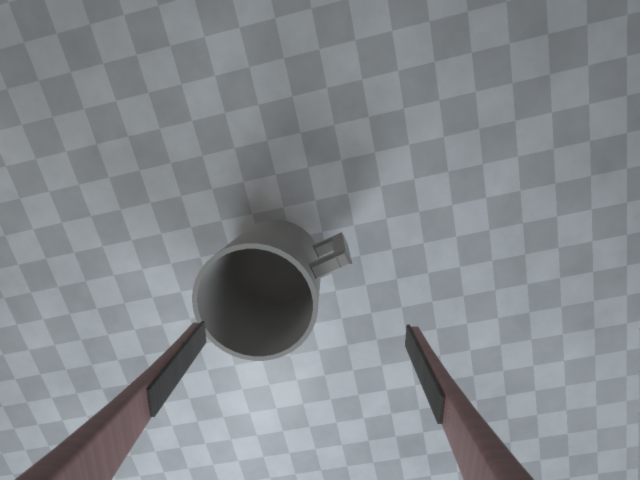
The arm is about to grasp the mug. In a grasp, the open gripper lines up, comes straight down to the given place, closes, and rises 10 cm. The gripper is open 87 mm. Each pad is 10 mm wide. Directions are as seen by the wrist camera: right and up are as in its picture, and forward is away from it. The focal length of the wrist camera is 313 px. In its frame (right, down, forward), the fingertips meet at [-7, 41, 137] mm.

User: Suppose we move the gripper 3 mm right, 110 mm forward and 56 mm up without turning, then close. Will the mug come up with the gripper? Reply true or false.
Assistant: false

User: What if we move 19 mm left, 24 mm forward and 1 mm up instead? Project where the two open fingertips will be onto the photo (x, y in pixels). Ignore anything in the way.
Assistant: [185, 315] and [354, 318]

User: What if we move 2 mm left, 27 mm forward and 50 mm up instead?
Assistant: [220, 221] and [386, 222]

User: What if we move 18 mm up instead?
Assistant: [205, 289] and [405, 292]

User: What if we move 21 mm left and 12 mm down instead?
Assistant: [158, 359] and [356, 363]

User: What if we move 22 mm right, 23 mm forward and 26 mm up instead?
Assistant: [265, 267] and [435, 269]

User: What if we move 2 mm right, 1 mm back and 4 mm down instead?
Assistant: [210, 341] and [411, 344]

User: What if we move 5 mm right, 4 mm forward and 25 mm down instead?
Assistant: [219, 385] and [414, 389]

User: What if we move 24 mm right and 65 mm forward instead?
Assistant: [280, 302] and [415, 304]
